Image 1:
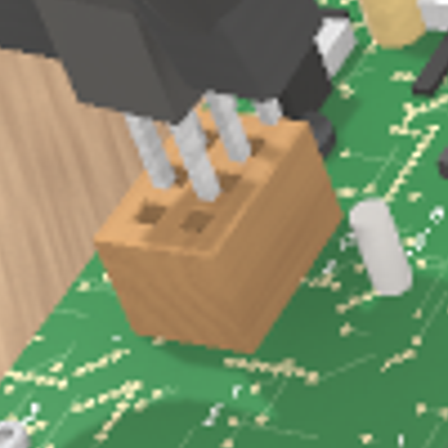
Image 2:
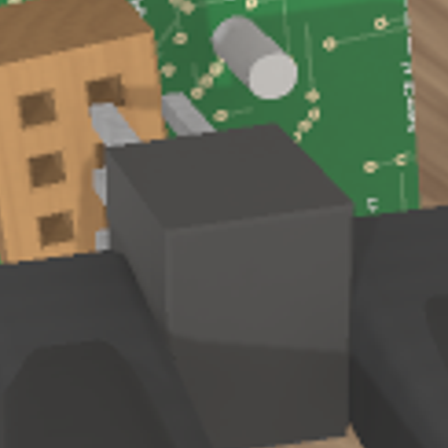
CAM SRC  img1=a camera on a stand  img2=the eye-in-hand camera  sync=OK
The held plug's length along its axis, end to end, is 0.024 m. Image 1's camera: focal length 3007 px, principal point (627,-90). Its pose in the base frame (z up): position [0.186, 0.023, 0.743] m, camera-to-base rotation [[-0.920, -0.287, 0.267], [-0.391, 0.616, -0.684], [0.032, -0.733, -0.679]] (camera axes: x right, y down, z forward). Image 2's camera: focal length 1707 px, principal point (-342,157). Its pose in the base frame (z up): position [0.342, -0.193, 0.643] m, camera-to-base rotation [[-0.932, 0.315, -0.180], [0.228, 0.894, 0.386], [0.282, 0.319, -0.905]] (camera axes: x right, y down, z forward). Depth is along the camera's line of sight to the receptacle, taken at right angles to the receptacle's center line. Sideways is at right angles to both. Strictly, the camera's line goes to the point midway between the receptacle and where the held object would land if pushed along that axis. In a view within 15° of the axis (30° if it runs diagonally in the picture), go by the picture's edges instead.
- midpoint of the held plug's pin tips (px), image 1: (218,150)
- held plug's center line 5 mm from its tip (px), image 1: (202,110)
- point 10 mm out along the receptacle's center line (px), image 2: (117,221)
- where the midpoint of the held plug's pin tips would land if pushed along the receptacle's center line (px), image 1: (230,180)
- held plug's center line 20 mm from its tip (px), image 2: (234,303)
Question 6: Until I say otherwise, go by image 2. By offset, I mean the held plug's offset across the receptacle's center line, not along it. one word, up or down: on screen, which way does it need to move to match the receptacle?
down
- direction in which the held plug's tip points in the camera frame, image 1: [0.21, 0.77, 0.60]
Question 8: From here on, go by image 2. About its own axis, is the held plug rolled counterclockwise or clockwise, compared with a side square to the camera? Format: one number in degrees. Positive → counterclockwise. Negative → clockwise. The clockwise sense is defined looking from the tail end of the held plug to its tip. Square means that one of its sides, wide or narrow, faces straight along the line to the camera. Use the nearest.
-30
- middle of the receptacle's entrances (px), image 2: (82,164)
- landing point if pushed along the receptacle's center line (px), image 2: (124,152)
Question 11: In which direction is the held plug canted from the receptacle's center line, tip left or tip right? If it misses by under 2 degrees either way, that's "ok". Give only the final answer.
ok
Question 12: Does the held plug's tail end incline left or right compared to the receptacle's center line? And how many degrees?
right, 1 degree
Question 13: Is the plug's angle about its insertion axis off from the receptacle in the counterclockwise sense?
No.
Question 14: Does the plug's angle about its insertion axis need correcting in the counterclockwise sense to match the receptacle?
Yes.
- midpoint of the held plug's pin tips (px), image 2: (138,172)
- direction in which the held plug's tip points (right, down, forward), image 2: [-0.04, -0.40, 0.91]
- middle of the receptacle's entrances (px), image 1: (200,177)
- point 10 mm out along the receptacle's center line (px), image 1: (166,96)
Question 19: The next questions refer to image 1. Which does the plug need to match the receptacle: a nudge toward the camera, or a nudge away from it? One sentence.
It needs a nudge away from the camera.
